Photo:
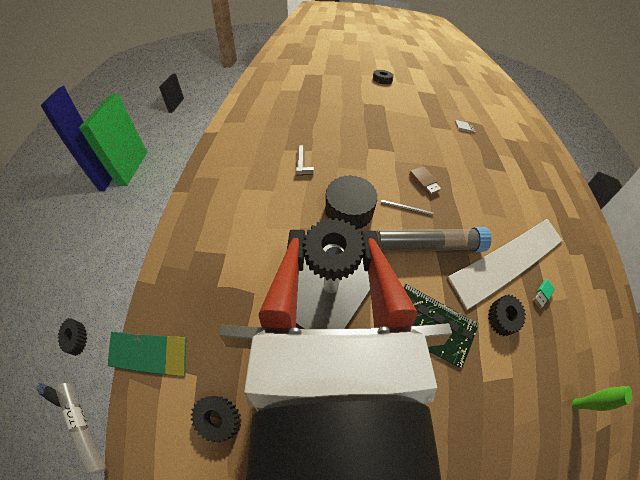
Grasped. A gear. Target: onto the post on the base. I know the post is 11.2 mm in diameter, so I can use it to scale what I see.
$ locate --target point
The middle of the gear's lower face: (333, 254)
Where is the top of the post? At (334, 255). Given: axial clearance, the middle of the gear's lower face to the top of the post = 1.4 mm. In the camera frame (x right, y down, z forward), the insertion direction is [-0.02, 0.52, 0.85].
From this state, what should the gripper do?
Shift the gear 0.9 mm right. Then slide it straight on.
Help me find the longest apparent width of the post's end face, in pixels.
19 px
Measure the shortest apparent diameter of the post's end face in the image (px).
17 px
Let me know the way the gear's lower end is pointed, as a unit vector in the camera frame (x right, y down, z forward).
[-0.01, 0.52, 0.85]
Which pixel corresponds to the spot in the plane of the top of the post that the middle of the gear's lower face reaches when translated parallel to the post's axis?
(332, 255)
